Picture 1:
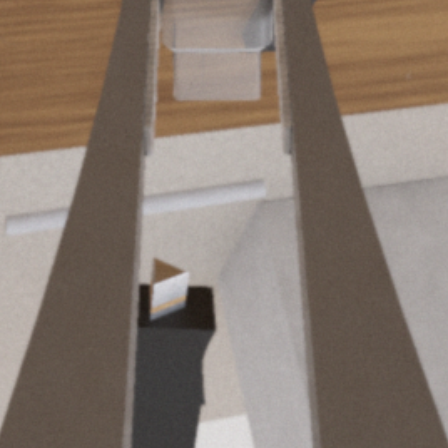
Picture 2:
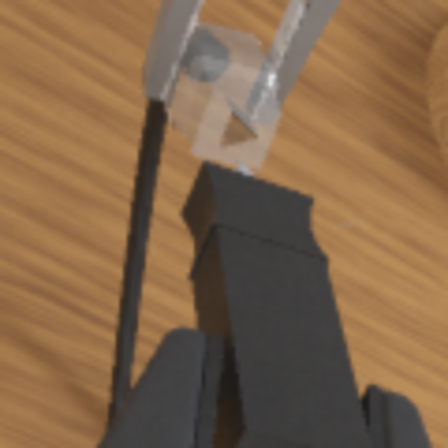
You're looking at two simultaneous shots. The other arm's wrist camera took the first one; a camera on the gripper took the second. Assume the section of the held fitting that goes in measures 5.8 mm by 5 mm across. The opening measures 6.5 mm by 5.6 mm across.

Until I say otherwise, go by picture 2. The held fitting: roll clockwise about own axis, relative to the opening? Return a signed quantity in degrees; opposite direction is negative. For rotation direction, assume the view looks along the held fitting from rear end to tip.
+3
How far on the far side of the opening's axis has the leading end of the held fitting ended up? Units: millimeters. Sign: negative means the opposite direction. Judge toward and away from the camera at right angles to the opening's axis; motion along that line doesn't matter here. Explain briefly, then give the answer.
Picture 2: tip at (242, 180), opening at (236, 133)
Picture 1: tip at (165, 271), opening at (217, 78)
Let g be the gap along the axis, d the offset away from picture 2's camera, and s the offset to the right in picture 2
s ≈ -1.7 mm
In picture 2 it looks 5.9 mm out along the axis: 0.52 g + 0.85 d + 0.01 s = 5.9
In picture 1 it looks 27.0 mm out along the axis: 0.83 g - 0.43 d + 0.34 s = 27.0
Solving: g = 28.0 mm, d = -10.1 mm
So: -10.1
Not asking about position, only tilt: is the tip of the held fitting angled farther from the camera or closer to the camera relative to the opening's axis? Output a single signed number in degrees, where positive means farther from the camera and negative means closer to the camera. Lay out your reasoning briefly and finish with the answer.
If it were straight, the held fitting would be seen about 34° from end-on
It's seen about 31° from end-on
Its rear end leans 34 - 31 = 3° closer to the camera, so its tip points farther from the camera
So: +3
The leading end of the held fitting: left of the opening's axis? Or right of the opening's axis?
left
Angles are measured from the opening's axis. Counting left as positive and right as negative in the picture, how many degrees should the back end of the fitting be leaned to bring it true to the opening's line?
-6°
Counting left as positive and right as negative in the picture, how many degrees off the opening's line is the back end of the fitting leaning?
6°
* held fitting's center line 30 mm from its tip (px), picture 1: (147, 423)
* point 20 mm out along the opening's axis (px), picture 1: (218, 195)
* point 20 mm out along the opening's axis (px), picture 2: (265, 203)
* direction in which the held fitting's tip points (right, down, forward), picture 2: [-0.14, -0.68, 0.71]
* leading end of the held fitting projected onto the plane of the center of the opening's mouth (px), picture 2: (203, 81)
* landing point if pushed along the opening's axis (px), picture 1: (160, 107)
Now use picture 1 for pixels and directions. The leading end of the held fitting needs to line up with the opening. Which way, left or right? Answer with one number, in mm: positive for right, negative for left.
+7.8
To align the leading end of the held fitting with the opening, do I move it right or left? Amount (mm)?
right, 7.8 mm
